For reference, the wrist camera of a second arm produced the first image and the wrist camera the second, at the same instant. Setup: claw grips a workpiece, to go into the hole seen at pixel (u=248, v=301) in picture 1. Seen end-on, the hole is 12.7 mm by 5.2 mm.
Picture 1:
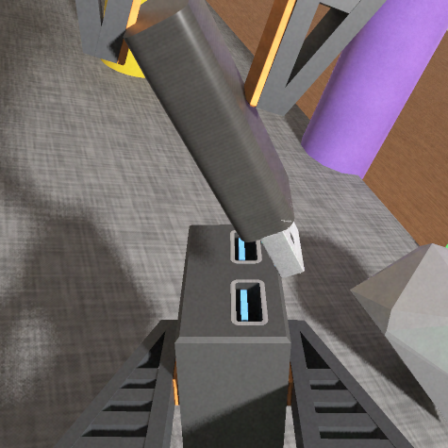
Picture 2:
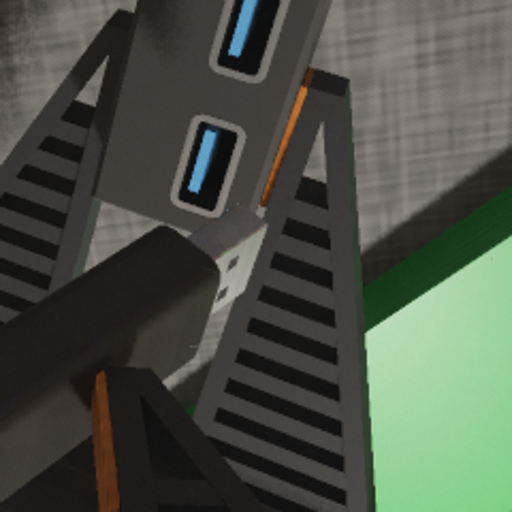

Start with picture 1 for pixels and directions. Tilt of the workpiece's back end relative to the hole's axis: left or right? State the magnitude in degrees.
Left, 23.8°
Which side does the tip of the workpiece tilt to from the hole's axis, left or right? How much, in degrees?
Right, 23.8°
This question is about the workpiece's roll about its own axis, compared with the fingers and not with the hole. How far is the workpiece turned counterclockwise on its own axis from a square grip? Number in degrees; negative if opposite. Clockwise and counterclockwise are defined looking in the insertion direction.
-8.3
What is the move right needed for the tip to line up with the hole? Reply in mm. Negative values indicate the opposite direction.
-7.8
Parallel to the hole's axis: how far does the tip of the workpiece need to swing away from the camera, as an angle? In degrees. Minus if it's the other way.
-9.9
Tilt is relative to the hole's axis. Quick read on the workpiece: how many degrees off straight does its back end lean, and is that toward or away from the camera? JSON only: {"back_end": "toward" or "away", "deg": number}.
{"back_end": "toward", "deg": 9.9}
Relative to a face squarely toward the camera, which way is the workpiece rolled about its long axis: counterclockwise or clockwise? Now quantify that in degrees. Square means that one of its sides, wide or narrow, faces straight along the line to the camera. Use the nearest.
Clockwise, 13.2°
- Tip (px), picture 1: (290, 253)
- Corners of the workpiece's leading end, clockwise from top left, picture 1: (277, 237), (298, 230), (305, 272), (281, 279)
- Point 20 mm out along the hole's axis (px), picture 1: (249, 216)
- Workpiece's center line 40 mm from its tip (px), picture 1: (193, 69)
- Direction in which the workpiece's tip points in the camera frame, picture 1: [0.44, 0.71, 0.55]
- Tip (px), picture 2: (242, 247)
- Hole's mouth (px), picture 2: (207, 167)
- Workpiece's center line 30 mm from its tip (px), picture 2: (70, 366)
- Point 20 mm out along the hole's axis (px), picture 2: (169, 247)
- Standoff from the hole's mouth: 12.6 mm
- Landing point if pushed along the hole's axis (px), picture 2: (261, 195)
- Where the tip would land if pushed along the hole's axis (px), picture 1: (287, 305)
